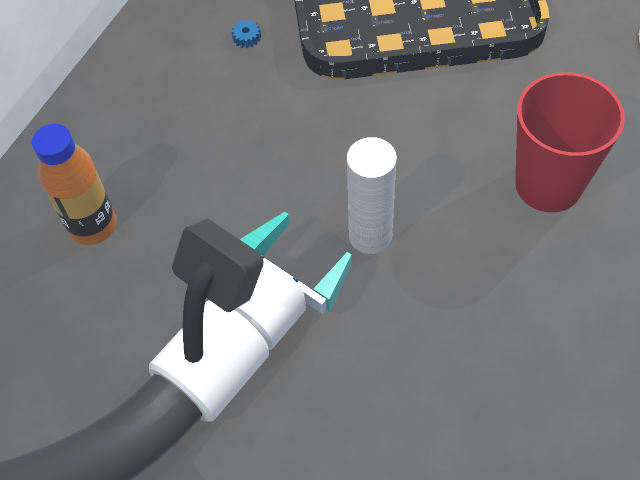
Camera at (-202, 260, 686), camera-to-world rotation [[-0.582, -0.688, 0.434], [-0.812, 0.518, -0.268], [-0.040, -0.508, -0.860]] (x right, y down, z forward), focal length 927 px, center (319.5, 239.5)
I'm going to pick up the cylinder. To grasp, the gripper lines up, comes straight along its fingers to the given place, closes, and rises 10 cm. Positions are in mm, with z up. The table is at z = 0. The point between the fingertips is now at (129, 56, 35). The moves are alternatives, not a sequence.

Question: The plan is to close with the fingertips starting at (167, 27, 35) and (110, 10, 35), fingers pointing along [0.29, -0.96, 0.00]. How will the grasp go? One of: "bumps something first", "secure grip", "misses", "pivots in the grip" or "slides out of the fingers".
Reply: bumps something first

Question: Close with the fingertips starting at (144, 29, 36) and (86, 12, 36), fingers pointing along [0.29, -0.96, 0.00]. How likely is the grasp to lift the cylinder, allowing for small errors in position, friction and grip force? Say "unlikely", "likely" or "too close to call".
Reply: unlikely

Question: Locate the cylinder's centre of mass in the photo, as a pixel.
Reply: (371, 198)

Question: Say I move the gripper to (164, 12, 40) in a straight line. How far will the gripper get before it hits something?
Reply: About 28 mm

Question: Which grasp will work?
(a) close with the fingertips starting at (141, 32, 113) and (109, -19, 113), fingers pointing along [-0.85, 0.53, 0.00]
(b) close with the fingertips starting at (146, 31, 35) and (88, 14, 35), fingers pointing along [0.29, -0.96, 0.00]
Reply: (a)

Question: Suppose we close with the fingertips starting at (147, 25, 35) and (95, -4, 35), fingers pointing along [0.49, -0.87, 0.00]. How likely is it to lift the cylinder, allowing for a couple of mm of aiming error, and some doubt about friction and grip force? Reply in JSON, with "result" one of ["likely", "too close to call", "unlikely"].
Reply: {"result": "likely"}
